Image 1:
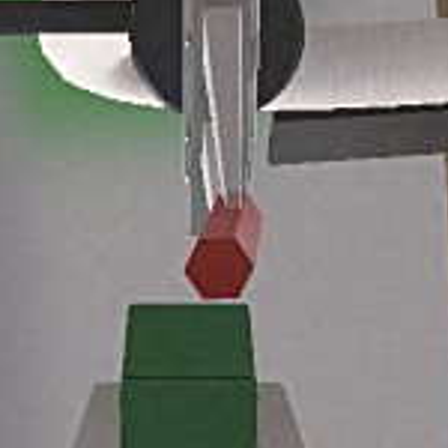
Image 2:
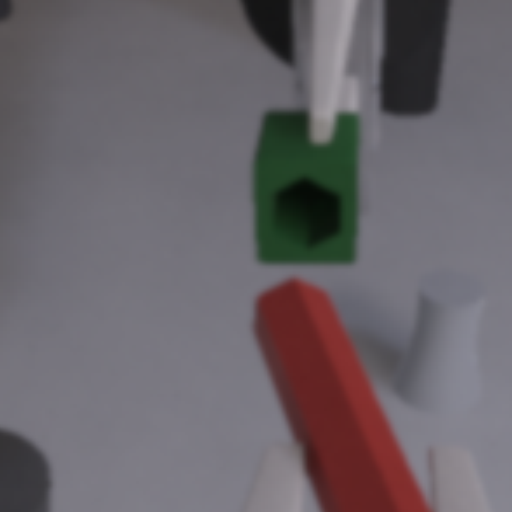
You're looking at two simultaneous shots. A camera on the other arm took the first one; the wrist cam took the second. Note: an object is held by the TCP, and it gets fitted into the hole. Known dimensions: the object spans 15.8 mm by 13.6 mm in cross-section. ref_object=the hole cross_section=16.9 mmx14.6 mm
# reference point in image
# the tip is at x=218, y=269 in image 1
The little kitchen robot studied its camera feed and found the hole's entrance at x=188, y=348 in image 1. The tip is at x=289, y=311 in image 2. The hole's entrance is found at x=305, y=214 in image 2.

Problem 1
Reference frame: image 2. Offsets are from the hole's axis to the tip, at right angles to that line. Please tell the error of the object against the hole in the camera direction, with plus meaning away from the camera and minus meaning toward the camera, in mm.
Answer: +7 mm

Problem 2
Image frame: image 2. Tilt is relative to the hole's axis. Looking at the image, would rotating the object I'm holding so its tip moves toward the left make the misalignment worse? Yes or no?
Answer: Yes

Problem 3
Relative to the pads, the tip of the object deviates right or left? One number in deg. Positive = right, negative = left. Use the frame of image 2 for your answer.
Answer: -18

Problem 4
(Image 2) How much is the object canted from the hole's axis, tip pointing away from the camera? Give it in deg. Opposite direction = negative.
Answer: -3

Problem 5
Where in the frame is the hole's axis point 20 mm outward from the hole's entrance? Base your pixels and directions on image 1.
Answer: x=188, y=293

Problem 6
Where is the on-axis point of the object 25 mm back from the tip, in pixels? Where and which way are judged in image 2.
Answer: x=325, y=395

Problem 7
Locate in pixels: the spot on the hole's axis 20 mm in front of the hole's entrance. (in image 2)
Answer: x=299, y=261

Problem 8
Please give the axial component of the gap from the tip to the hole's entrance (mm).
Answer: 27

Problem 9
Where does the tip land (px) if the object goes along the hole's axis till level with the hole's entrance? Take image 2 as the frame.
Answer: x=298, y=242

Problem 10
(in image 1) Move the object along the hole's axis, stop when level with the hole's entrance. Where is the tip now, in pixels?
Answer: x=222, y=341

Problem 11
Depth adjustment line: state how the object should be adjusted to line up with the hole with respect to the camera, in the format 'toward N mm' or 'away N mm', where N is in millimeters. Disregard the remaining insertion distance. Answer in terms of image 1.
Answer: away 1 mm

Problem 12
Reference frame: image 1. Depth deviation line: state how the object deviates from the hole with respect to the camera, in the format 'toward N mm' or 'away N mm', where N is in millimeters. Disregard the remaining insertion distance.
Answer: toward 1 mm

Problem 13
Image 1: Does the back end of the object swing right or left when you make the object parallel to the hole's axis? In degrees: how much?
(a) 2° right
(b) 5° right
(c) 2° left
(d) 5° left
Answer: d
